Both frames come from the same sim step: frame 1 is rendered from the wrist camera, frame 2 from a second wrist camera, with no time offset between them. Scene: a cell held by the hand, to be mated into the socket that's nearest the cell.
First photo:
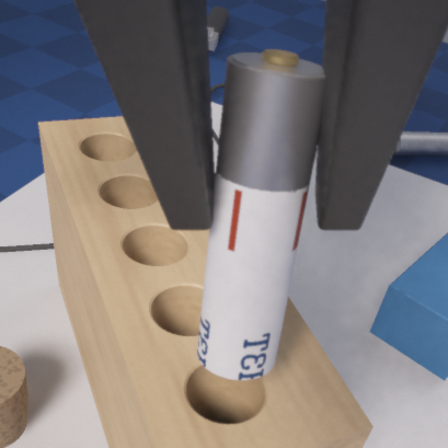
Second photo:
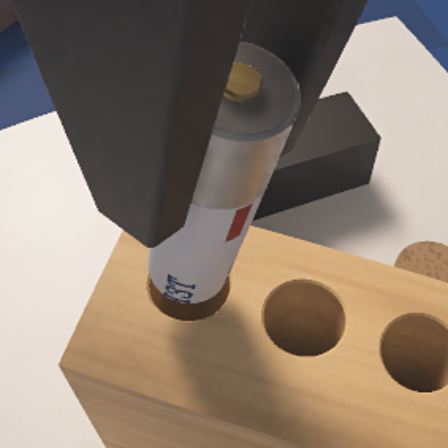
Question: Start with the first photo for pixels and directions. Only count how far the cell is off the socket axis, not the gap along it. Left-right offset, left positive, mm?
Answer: -1 mm
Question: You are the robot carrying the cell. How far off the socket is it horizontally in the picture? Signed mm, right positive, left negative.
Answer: +1 mm
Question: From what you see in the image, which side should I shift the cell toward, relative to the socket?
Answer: The left
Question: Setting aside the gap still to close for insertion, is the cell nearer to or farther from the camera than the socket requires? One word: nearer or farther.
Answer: farther
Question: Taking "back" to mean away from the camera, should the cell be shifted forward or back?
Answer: forward
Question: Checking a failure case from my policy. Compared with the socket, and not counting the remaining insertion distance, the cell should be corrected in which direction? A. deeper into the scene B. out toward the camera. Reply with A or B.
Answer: B
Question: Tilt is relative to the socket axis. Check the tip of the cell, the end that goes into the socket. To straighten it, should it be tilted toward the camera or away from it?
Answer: Away from it
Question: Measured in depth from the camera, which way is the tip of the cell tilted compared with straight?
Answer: Toward the camera
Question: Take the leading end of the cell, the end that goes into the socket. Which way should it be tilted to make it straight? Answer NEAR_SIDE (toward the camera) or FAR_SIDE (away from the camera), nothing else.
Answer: FAR_SIDE
